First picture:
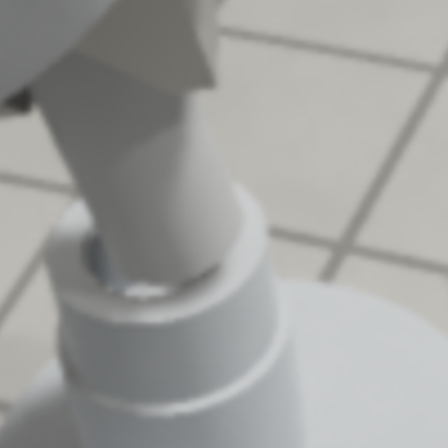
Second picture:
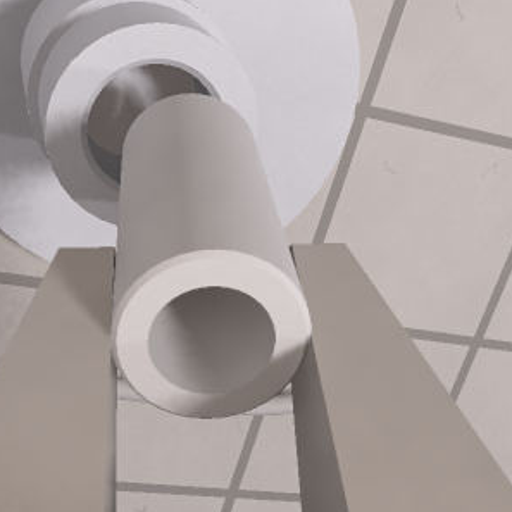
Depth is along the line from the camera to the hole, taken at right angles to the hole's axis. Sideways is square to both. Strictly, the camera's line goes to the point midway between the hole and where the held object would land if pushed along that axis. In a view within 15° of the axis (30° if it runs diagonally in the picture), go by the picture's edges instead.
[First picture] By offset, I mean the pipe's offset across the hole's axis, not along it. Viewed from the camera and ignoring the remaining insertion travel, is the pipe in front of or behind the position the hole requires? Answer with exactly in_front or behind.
in_front

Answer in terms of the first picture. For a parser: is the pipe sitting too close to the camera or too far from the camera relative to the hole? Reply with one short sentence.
It is too close to the camera.

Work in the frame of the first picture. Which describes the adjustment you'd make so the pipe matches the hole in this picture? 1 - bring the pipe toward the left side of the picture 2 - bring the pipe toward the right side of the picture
1

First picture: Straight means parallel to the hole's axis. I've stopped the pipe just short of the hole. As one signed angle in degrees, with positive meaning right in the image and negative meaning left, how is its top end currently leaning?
-10°
